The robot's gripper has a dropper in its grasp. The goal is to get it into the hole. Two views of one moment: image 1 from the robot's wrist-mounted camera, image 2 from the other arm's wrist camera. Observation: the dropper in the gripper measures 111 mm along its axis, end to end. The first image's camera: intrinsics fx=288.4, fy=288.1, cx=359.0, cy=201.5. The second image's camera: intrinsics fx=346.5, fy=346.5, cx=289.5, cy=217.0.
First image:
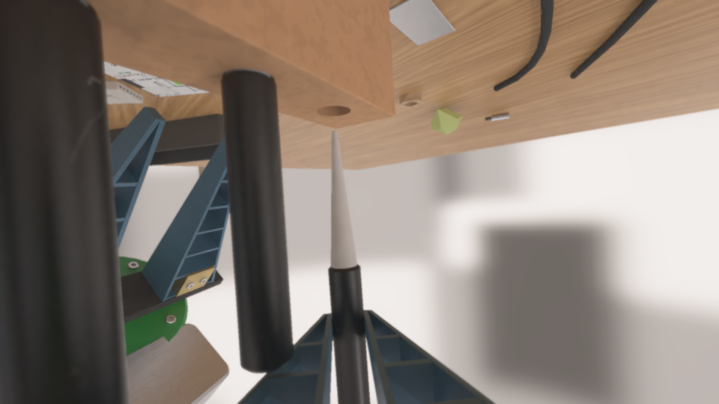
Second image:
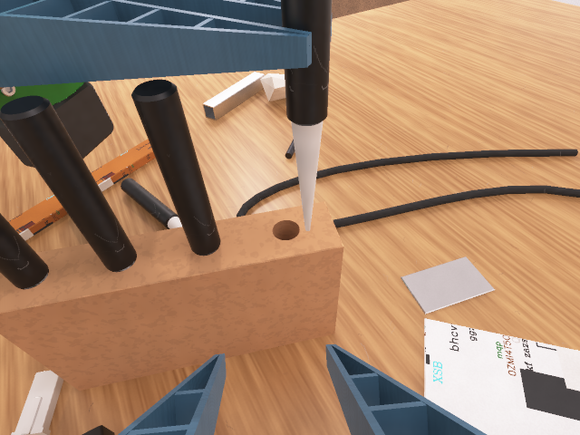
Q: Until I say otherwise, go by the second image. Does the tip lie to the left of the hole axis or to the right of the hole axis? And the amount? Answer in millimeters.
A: right, 8.5 mm
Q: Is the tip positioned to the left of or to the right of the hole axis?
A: right
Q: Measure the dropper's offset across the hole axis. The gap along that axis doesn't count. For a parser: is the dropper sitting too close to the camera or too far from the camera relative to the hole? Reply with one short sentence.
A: It is too close to the camera.
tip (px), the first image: (334, 131)
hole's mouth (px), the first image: (333, 111)
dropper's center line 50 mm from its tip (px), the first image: (344, 272)
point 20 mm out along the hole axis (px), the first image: (337, 173)
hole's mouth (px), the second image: (286, 229)
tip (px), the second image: (307, 229)
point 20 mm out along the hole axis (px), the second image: (283, 192)
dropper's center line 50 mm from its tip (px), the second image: (306, 109)
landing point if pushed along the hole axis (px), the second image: (307, 236)
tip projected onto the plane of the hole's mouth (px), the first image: (333, 119)
